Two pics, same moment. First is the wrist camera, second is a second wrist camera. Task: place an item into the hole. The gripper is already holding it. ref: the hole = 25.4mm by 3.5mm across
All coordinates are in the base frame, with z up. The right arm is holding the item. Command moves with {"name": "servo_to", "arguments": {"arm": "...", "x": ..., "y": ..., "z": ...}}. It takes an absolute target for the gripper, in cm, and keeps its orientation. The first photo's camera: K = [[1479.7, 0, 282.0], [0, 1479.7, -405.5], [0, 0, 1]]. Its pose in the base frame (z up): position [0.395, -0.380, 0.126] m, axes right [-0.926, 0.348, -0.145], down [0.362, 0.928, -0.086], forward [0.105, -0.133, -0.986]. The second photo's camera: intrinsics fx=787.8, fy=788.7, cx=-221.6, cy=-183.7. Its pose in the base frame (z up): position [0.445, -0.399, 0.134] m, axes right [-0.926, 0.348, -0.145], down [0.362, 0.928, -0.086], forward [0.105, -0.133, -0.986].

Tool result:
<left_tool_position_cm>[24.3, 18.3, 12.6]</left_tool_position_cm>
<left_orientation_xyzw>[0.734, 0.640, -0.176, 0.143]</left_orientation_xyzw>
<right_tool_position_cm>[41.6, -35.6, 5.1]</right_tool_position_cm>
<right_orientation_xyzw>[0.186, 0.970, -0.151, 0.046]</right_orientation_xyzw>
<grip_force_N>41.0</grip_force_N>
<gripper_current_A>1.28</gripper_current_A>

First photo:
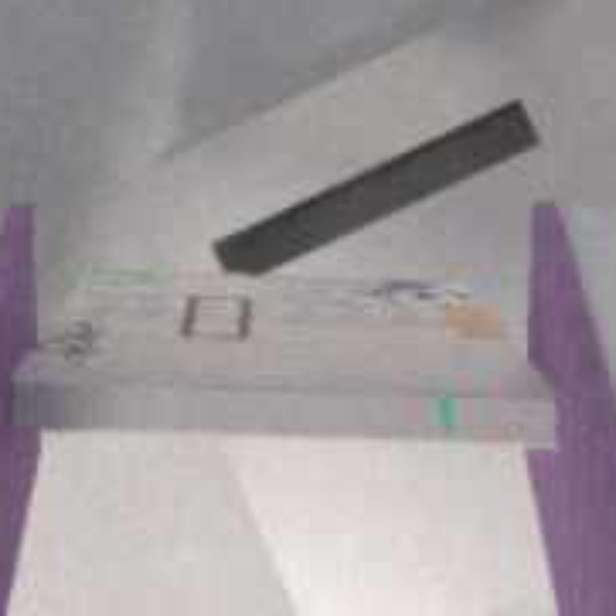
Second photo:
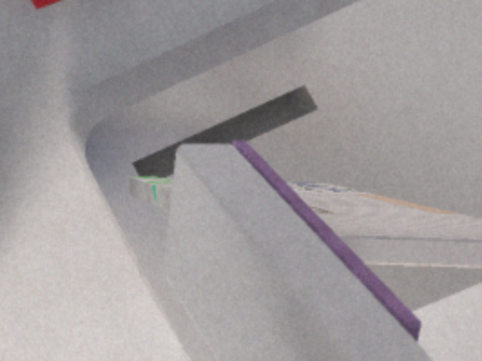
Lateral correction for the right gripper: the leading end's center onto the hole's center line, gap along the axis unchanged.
{"name": "servo_to", "arguments": {"arm": "right", "x": 41.0, "y": -35.6, "z": 5.1}}
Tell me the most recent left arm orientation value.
[0.734, 0.640, -0.176, 0.143]
